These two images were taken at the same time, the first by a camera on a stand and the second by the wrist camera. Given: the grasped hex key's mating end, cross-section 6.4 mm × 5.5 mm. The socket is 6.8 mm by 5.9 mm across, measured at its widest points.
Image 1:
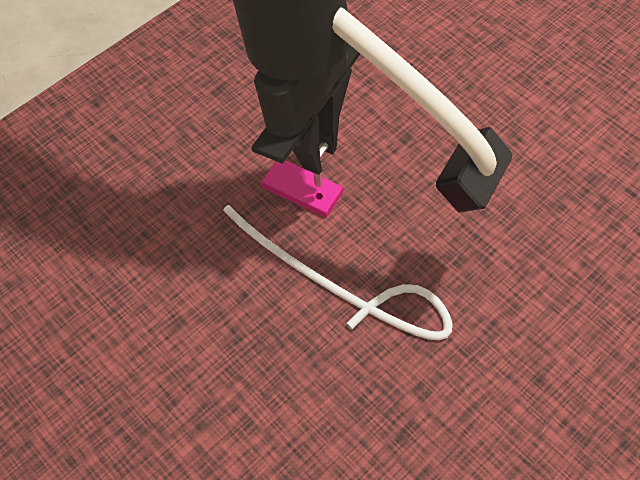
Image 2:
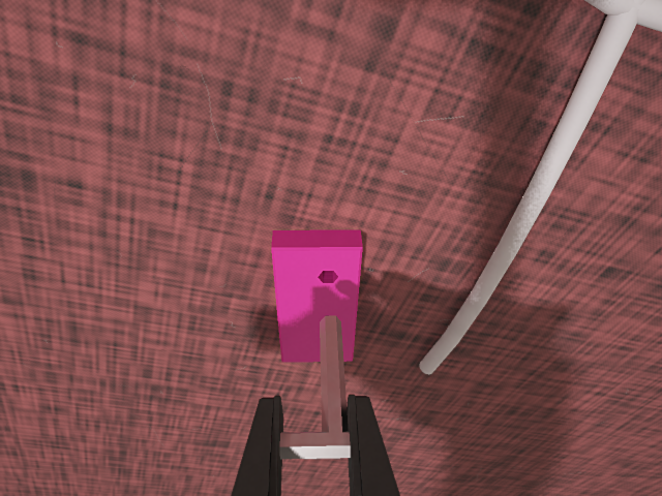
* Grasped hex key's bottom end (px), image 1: (318, 184)
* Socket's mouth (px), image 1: (319, 196)
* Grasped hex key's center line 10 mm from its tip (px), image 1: (318, 177)
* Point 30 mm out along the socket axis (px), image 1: (317, 175)
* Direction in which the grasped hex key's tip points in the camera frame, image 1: [0.03, 0.49, 0.87]
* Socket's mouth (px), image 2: (328, 277)
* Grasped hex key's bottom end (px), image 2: (330, 320)
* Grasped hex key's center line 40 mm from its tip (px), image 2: (336, 457)
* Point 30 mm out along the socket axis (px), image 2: (331, 355)
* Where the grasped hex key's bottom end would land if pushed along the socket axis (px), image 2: (328, 276)
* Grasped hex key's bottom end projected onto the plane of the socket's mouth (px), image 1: (319, 196)
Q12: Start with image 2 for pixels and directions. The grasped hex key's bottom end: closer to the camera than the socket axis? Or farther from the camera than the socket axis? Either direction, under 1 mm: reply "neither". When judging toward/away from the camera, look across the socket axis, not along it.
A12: neither
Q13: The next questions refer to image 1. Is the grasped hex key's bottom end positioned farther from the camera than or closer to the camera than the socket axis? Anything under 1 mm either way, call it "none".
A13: none
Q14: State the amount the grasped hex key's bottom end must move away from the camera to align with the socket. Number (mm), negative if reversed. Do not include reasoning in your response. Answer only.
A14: 0.1
